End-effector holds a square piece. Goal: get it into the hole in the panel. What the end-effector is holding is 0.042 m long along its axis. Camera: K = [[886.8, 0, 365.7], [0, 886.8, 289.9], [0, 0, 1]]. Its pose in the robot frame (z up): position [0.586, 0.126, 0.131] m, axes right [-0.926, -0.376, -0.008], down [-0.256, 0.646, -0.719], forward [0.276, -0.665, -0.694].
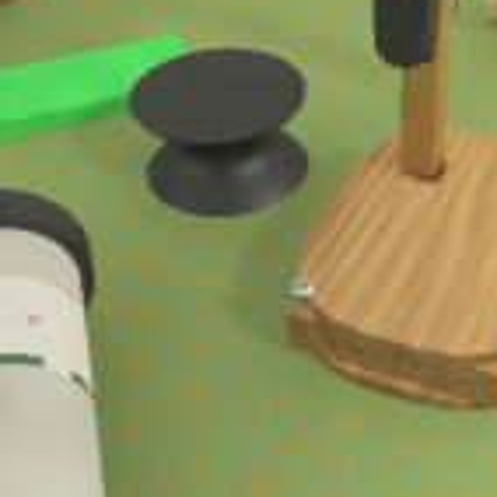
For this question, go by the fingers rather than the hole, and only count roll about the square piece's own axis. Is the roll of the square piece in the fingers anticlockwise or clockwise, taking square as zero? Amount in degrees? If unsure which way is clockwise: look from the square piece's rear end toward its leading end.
Hard to tell from this view: somewhere between 15° clockwise and 24° anticlockwise. I'd look again from closer, or from another side.
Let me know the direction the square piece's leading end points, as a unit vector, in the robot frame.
[0.01, 0.00, -1.00]
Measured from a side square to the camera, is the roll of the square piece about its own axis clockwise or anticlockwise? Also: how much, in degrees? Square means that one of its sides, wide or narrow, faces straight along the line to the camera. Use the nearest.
Can't tell exactly from this view: somewhere between 27° clockwise and 12° anticlockwise. A closer look or another angle would help.
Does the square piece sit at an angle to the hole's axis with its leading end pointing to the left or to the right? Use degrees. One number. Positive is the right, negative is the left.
0
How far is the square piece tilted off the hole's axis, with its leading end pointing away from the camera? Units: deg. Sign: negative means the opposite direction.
0
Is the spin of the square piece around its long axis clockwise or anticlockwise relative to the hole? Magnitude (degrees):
Unclear from this view: probably between 34° clockwise and 5° anticlockwise. A closer look or another angle would help.
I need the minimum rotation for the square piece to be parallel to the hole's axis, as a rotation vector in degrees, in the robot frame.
[0, 0, 0]
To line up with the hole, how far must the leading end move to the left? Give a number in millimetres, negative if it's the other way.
-0.4
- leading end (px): (421, 163)
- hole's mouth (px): (423, 167)
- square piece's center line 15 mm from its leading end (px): (424, 104)
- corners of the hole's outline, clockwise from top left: (411, 152), (449, 160), (436, 183), (397, 174)
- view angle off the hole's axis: 54°
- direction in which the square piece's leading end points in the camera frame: [0.00, 0.71, 0.70]
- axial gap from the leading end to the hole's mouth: 1.1 mm
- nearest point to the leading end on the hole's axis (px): (423, 163)
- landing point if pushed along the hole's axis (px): (421, 167)
